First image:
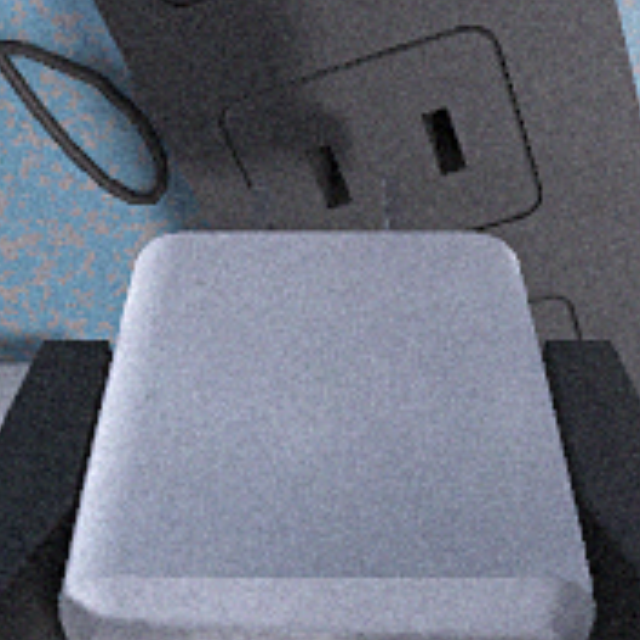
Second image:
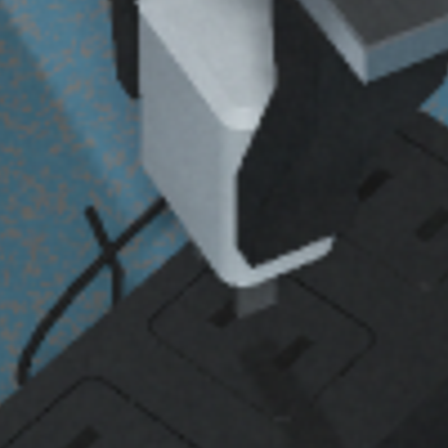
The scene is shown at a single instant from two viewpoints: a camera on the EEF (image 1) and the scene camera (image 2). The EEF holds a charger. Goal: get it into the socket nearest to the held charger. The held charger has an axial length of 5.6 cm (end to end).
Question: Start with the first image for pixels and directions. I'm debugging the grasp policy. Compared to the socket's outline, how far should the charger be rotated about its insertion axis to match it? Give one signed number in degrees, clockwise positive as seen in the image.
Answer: -20°
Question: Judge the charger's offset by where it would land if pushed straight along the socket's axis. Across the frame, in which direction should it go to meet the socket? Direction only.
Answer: right
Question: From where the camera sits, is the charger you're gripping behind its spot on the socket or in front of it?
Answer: Behind
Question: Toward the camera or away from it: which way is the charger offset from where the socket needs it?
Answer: Away
